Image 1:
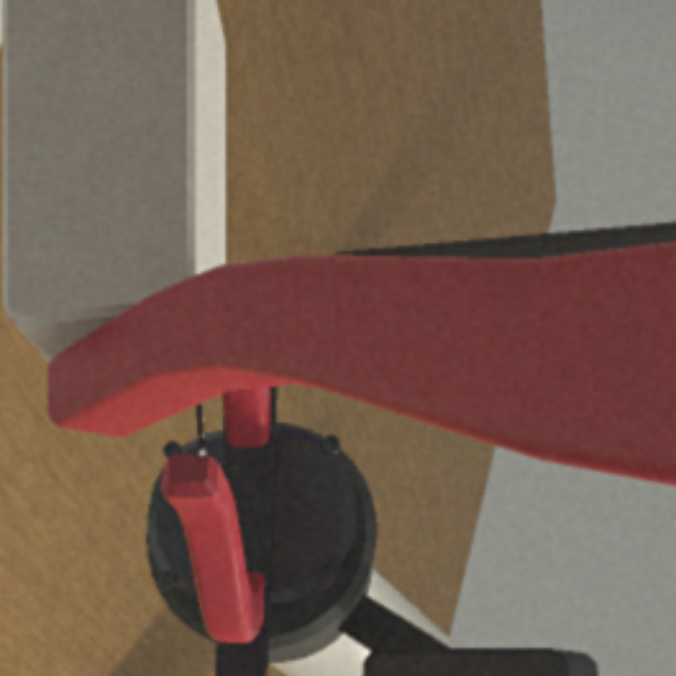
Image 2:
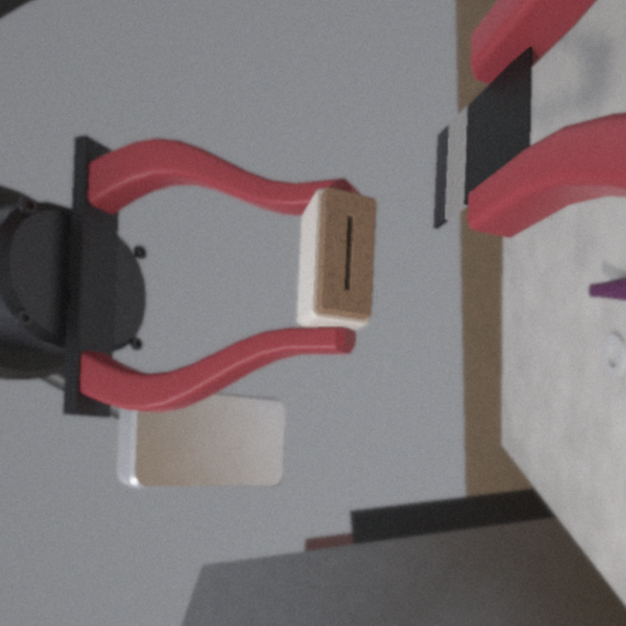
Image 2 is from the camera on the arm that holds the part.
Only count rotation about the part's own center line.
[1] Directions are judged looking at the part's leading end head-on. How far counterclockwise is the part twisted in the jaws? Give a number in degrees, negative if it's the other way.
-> 6
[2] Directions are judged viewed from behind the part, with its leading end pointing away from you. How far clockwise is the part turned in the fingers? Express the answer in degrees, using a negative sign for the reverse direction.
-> 6
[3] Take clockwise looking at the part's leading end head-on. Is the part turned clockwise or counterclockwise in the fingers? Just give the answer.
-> Counterclockwise
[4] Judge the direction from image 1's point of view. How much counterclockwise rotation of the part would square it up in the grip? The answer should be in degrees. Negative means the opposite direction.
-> -6
